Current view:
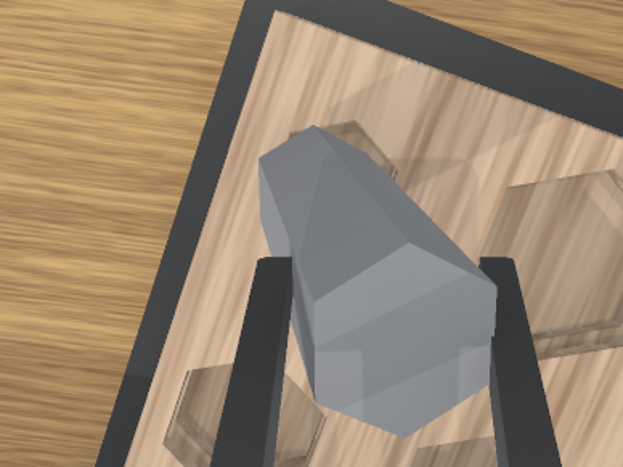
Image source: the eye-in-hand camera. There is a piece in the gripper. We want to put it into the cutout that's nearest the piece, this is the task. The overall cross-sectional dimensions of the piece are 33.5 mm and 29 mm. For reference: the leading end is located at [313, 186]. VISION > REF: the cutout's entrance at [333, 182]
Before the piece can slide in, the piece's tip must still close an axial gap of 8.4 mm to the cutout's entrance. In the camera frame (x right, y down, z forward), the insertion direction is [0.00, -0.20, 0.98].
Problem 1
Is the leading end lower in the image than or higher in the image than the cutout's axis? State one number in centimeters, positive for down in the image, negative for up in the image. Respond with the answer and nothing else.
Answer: -0.04

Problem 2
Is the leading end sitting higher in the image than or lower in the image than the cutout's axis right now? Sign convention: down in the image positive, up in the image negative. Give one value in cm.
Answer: -0.04

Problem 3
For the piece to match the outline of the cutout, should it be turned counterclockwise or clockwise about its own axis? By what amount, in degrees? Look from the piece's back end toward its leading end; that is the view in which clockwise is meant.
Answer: clockwise, 20°

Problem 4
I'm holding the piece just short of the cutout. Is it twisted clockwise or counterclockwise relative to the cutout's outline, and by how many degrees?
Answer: Counterclockwise, 20 degrees.

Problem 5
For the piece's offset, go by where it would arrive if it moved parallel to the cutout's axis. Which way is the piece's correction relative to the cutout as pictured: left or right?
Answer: Right

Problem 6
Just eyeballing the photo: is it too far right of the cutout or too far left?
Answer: It's too far left.

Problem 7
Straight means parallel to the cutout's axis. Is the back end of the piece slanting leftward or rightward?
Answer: It slants rightward.

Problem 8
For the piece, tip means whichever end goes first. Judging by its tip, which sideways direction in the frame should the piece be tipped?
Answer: Right

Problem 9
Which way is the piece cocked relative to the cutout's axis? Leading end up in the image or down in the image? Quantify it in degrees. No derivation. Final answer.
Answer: up, 5°

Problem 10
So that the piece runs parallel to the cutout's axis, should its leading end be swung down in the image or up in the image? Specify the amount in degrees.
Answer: down, 5°

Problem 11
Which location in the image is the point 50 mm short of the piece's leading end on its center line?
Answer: [350, 248]

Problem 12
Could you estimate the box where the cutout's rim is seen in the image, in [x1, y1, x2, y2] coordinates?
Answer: [273, 123, 394, 239]

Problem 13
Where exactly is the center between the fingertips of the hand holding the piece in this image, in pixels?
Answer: [385, 267]

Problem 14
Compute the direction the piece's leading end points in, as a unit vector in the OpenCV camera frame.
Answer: [-0.24, -0.27, 0.93]

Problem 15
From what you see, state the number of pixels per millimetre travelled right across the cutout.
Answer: 3.6

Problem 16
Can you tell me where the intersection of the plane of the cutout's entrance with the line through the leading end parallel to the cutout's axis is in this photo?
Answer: [316, 180]
